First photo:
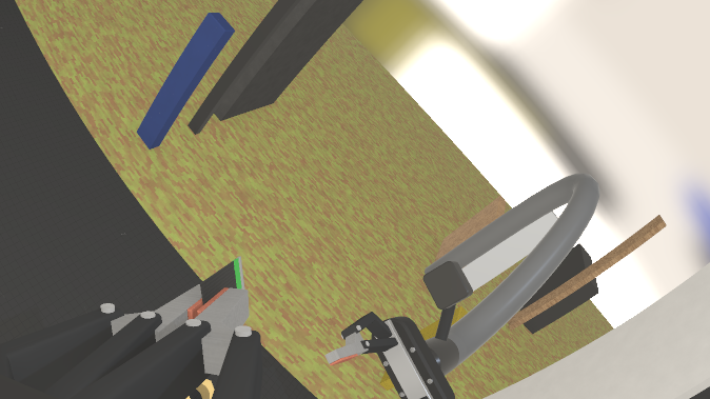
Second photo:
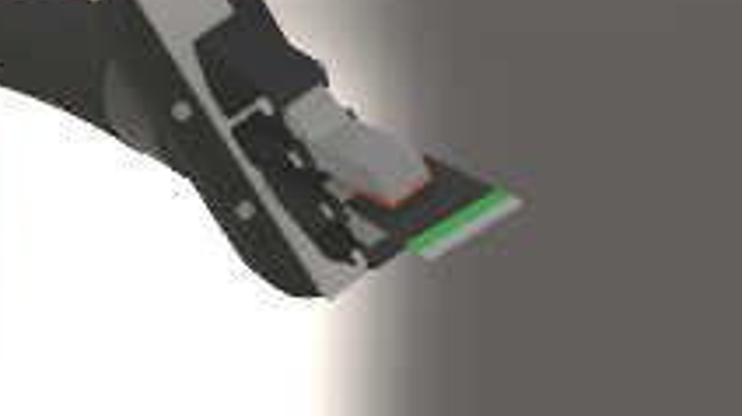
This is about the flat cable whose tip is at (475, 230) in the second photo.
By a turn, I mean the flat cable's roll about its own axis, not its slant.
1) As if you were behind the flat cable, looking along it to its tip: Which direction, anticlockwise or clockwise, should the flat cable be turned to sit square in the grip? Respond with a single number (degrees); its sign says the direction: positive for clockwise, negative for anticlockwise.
6
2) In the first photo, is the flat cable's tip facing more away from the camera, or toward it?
Away
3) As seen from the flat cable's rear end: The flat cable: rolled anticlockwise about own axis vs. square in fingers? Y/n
Yes
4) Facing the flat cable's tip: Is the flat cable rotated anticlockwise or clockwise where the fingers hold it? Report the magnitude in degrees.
6 degrees clockwise
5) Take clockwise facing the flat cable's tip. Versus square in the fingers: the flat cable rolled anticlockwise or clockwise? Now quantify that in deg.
6 degrees clockwise
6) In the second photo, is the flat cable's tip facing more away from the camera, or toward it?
Toward
